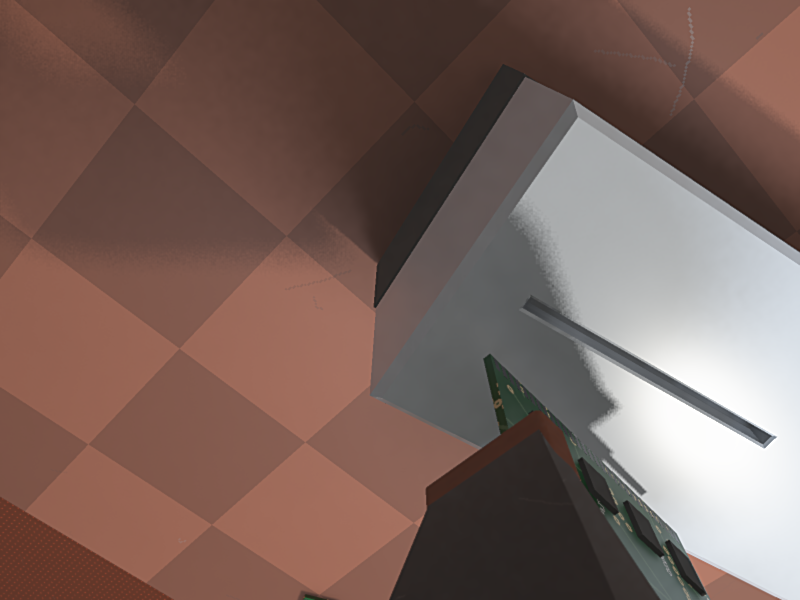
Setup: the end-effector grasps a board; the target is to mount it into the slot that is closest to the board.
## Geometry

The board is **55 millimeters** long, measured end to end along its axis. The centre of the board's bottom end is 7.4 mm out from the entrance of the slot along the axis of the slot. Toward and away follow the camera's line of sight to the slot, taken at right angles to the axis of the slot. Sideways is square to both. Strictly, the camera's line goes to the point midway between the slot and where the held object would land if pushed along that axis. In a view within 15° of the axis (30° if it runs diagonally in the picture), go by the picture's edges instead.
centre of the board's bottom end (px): (587,452)
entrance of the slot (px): (654,376)
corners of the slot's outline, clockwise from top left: (531,298), (773,437), (764,446), (522,309)
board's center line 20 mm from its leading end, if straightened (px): (621,530)
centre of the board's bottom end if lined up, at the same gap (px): (669,397)
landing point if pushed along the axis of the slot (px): (577,429)

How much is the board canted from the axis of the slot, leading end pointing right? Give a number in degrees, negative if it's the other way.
1

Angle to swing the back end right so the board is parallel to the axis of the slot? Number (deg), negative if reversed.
1

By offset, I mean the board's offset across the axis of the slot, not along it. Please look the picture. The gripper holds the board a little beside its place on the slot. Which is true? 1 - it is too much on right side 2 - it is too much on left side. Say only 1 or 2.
2

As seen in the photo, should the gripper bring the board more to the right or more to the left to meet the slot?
It should bring it more to the right.

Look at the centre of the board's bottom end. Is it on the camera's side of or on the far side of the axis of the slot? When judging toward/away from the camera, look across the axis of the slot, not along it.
far side

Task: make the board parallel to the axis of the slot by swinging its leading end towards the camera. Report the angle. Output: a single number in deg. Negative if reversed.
-1

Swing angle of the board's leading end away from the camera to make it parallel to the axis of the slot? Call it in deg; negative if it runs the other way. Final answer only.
1

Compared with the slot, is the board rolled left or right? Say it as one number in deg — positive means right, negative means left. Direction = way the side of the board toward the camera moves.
15

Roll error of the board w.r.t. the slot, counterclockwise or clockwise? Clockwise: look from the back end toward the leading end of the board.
clockwise
